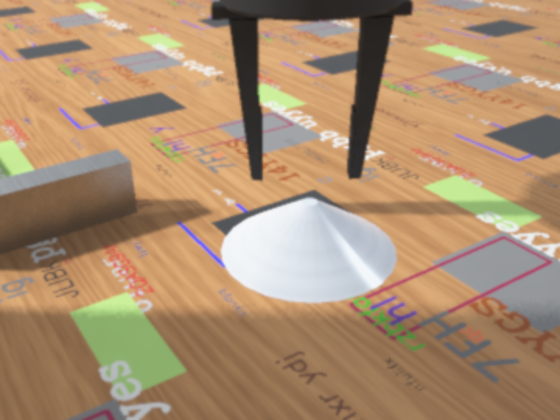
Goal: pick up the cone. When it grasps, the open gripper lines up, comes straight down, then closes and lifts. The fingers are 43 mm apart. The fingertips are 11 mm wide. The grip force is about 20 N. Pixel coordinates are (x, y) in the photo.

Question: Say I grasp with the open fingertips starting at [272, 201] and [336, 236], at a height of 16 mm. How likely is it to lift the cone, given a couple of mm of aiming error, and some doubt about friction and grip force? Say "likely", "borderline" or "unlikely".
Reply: unlikely
